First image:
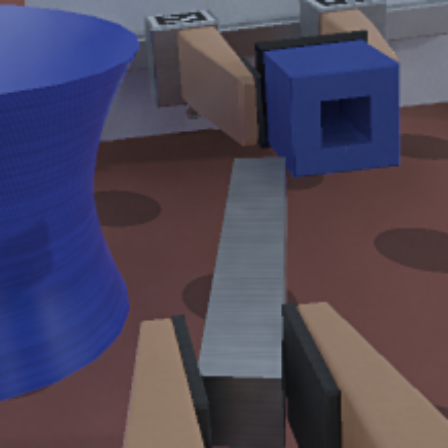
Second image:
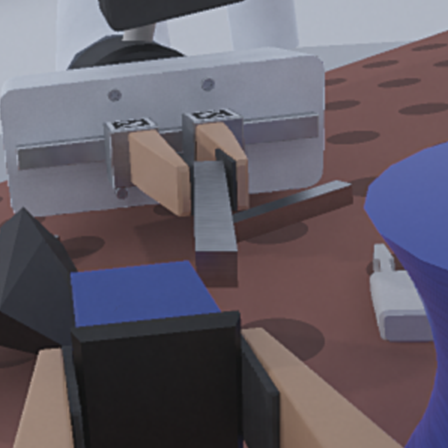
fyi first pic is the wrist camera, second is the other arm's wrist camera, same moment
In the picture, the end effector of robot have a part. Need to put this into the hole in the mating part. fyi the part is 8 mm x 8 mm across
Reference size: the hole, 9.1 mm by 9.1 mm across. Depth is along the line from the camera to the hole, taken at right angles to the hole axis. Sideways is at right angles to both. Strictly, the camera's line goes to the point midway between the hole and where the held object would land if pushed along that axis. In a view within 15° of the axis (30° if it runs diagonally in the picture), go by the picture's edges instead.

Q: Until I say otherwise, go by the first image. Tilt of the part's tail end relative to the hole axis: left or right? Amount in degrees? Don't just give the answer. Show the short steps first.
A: Leading end at (260, 181)
50 mm back along its center line: (247, 338)
If it were straight, that would be at (361, 343)
The difference has a component of 110.2 px left
At about 9.02 px/mm, that's 110.2 / 9.02 = 12.2 mm
Its tail end leans asin(12.2 / 50) = 14° that way, so its leading end points right
Answer: 14° left

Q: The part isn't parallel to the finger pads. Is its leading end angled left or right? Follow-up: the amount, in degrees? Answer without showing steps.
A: 14° right

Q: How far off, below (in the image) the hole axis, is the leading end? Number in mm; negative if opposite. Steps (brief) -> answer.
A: Leading end at (260, 181), hole at (346, 122)
Gap along the axis ≈ 19.7 mm
Pushed straight in, it lands at (237, 142)
Its miss has a component of 21.0 px down in the image
Scale that way ≈ 5.2 px/mm
Offset = 21.0 / 5.2 = 4.0 mm
Answer: +4.0

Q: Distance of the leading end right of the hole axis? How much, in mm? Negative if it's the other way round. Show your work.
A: Leading end at (260, 181), hole at (346, 122)
Gap along the axis ≈ 19.7 mm
Pushed straight in, it lands at (237, 142)
Its miss has a component of 107.0 px left
Scale that way ≈ 5.45 px/mm
Offset = 107.0 / 5.45 = 19.6 mm
Answer: -19.6

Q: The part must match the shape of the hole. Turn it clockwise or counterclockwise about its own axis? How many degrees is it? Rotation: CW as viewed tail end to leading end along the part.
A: 0°

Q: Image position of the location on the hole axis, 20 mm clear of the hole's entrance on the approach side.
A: (384, 158)

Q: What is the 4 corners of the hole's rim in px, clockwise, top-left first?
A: (320, 101), (370, 95), (371, 142), (321, 148)

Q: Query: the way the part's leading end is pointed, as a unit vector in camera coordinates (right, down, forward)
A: [0.25, -0.30, 0.92]

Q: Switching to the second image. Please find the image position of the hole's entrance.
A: (132, 318)

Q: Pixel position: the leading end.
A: (216, 269)

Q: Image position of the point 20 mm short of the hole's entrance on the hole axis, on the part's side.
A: (116, 272)

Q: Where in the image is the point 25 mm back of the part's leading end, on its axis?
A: (212, 223)

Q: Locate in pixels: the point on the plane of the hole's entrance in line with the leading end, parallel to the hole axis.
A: (249, 315)

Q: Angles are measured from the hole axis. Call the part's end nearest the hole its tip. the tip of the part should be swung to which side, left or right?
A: right

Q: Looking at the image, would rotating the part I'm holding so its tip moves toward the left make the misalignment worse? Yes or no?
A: Yes
